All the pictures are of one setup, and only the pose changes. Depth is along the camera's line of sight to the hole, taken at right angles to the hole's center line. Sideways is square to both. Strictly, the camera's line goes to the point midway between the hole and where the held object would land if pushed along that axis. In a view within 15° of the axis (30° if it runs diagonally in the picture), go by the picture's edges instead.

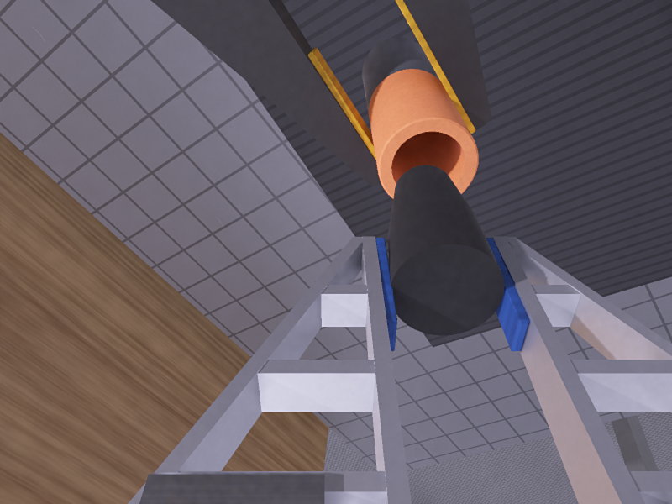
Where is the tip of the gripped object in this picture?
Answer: (423, 192)
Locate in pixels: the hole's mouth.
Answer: (428, 166)
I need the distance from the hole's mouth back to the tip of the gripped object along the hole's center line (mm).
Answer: 11.5 mm

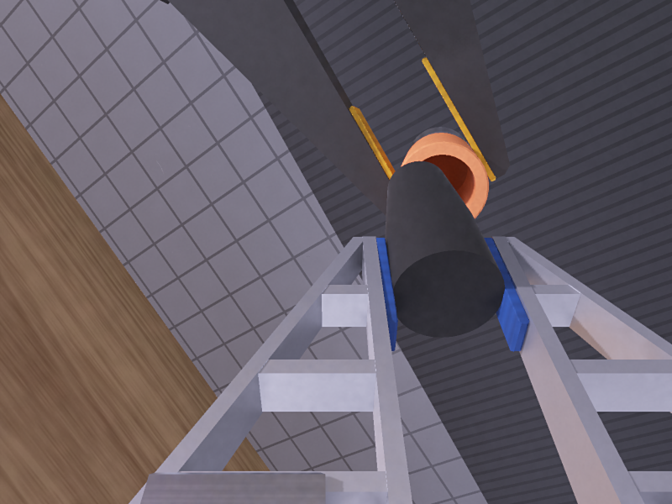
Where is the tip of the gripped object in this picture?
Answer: (417, 188)
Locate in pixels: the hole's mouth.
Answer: (441, 188)
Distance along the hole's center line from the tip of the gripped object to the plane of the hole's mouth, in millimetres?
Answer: Unclear from nearly end-on: roughly 19 to 33 mm. A side view would help.

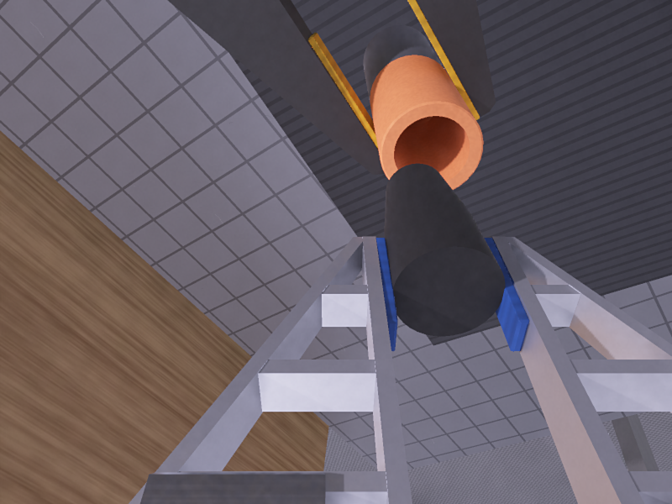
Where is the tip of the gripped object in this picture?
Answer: (415, 190)
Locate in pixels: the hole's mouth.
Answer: (431, 152)
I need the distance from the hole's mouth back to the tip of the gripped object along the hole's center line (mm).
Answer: 10.3 mm
